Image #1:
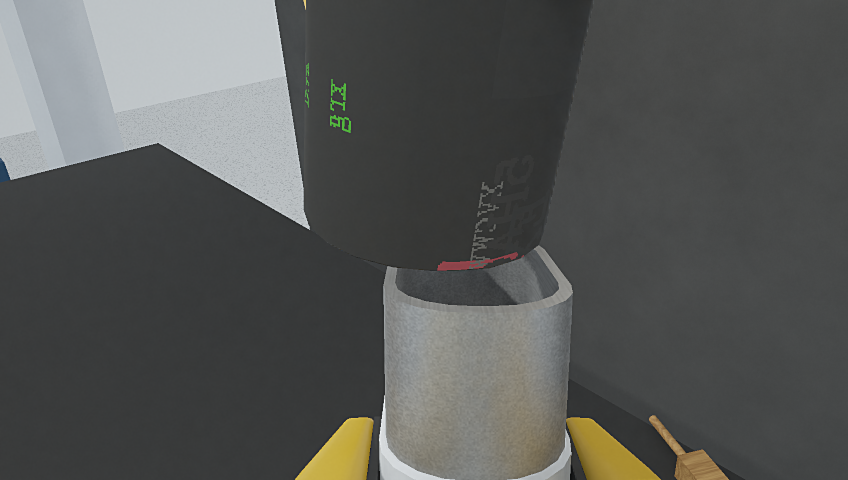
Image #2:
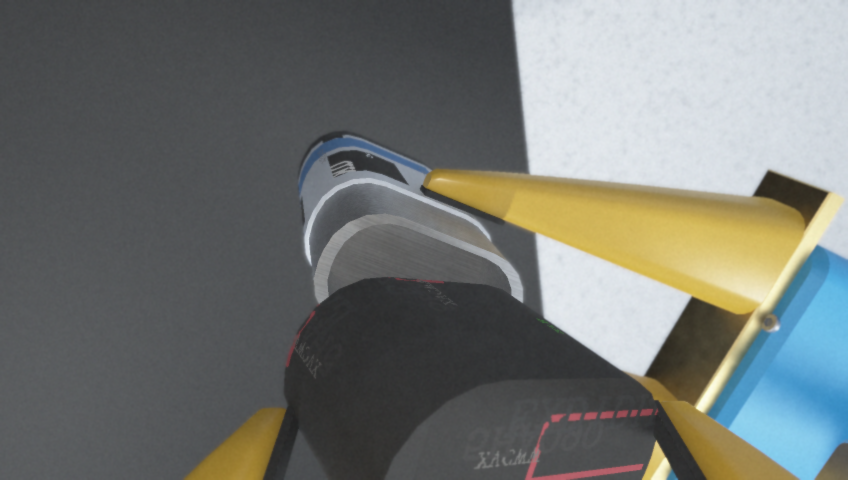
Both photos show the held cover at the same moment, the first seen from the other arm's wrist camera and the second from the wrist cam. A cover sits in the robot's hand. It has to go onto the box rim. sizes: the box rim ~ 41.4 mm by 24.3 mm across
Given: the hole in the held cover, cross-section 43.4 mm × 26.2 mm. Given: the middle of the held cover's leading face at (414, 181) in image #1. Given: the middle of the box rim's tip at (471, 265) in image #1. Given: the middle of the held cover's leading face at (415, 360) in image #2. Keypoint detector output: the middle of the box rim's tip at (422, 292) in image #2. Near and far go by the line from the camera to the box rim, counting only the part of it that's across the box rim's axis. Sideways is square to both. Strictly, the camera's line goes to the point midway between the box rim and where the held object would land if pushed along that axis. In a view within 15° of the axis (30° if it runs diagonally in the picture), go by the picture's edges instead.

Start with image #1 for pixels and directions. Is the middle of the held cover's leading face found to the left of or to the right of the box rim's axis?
left

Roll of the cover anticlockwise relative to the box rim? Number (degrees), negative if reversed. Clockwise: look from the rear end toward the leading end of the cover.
9

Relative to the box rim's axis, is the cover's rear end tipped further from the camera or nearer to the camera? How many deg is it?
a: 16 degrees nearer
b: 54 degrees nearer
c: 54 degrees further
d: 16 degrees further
a

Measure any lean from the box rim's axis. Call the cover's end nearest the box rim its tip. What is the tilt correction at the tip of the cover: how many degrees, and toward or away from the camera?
16° toward the camera
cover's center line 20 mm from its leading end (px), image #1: (429, 35)

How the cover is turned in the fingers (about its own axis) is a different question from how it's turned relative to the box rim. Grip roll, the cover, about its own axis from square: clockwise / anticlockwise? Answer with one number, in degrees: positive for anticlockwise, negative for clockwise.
-18
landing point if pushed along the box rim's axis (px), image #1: (415, 264)
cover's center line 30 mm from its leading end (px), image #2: (517, 464)

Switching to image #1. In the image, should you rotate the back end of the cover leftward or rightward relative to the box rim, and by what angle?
Leftward, 6°

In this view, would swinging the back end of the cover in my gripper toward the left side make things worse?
No
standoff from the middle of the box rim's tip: 12.1 mm

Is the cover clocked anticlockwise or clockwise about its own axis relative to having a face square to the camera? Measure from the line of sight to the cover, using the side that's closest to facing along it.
anticlockwise
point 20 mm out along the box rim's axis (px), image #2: (447, 343)
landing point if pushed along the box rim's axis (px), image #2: (403, 328)
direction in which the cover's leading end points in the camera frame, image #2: [-0.48, -0.33, 0.81]
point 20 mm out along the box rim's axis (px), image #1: (474, 124)
